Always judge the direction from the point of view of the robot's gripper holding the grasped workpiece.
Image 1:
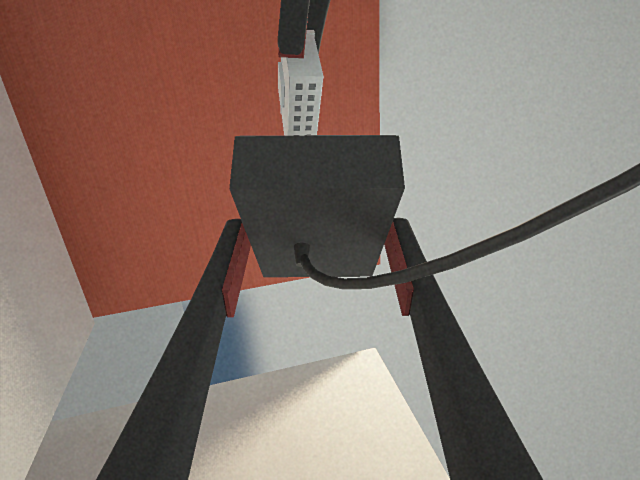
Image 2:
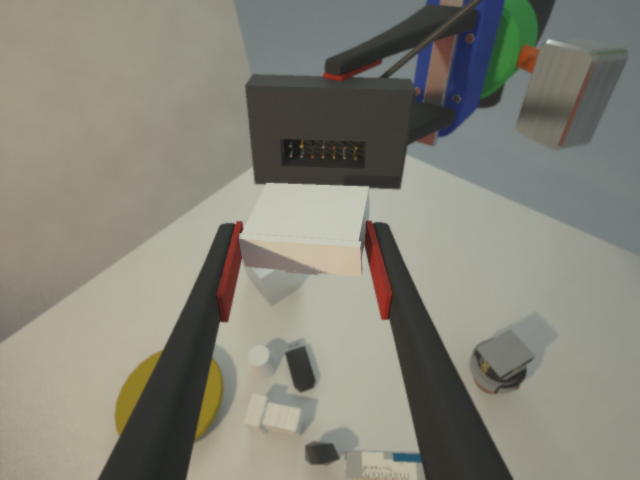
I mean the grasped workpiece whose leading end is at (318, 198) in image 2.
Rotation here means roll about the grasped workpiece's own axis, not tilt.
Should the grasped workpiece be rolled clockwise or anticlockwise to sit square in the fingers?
clockwise
